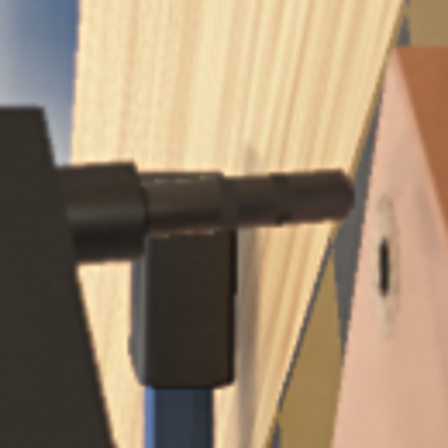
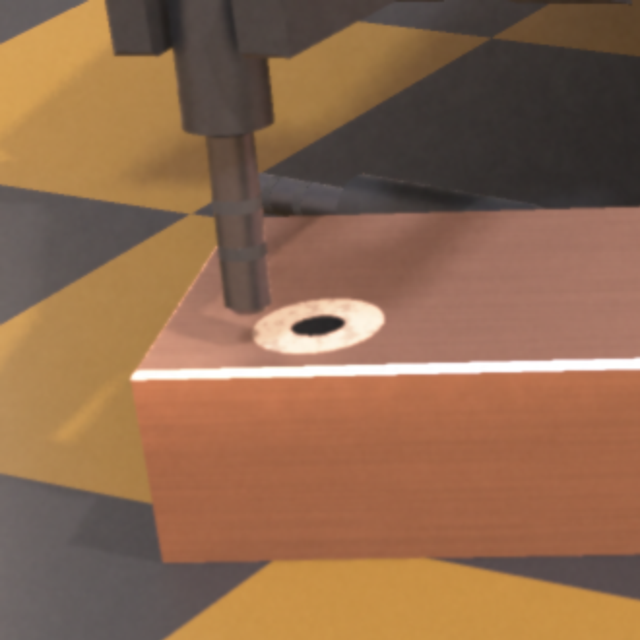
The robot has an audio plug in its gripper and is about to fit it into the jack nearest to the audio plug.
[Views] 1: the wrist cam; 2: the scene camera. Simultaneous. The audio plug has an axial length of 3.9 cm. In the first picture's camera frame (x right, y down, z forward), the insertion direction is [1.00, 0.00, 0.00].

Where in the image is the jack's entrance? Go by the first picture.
[384, 267]
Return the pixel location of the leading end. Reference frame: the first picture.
[349, 194]
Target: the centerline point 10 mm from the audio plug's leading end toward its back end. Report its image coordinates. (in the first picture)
[197, 205]
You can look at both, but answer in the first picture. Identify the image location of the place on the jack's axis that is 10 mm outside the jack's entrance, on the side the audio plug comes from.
[231, 267]
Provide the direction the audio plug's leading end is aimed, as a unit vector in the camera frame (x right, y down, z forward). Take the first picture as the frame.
[0.99, -0.08, 0.07]
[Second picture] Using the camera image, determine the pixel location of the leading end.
[248, 310]
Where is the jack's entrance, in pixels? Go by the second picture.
[318, 326]
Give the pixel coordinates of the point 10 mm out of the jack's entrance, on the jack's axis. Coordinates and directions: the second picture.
[299, 200]
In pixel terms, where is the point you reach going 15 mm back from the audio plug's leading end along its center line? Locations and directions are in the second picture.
[226, 110]
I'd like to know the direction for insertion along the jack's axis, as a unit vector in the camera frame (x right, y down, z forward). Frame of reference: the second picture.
[0.06, 0.89, 0.45]
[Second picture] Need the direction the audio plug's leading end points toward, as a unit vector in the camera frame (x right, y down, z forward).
[0.04, 0.93, 0.36]
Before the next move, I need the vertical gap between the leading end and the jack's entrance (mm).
2.4 mm
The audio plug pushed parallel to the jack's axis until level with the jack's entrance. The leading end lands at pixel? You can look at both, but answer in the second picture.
[253, 340]
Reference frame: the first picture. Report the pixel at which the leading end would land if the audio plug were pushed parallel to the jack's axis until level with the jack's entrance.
[387, 194]
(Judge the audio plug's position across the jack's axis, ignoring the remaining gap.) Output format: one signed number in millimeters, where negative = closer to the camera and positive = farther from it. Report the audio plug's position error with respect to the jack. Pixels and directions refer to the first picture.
-0.9
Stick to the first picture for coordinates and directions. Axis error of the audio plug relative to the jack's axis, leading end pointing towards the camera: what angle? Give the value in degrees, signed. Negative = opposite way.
-4.2
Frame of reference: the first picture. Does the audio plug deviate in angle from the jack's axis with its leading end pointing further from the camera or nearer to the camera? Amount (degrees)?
further, 4.2 degrees
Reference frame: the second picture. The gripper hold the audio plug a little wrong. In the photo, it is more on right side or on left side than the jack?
Left side
